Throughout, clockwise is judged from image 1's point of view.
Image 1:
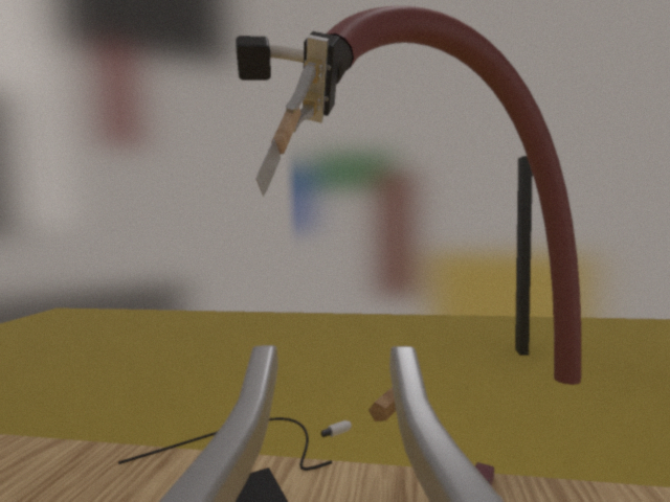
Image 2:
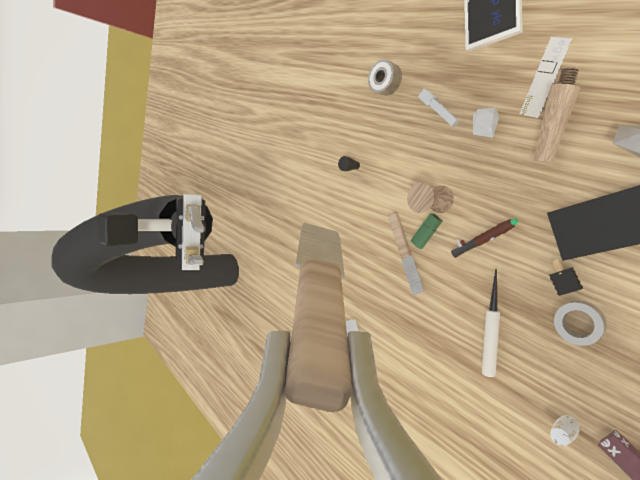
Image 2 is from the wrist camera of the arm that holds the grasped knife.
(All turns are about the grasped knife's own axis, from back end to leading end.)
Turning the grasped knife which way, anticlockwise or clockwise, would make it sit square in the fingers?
Clockwise
